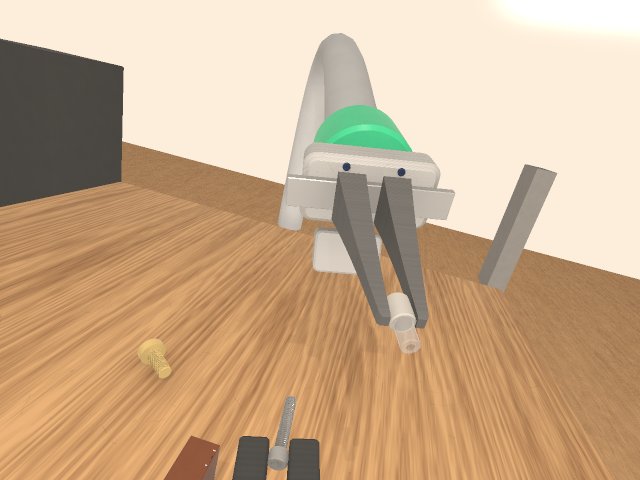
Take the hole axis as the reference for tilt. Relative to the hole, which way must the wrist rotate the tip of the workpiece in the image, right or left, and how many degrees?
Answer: Left, 8.0 degrees
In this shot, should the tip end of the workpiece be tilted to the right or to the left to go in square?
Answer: It should be tilted to the left.
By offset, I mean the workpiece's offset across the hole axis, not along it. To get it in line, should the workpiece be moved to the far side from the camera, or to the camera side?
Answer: To the far side from the camera, 21.1 mm.
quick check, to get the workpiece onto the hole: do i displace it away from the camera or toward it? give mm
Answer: away from the camera, 21.1 mm
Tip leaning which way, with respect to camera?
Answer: Away from the camera.
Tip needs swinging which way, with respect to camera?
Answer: Toward the camera.
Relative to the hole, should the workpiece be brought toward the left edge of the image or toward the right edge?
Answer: It should be brought toward the right edge.
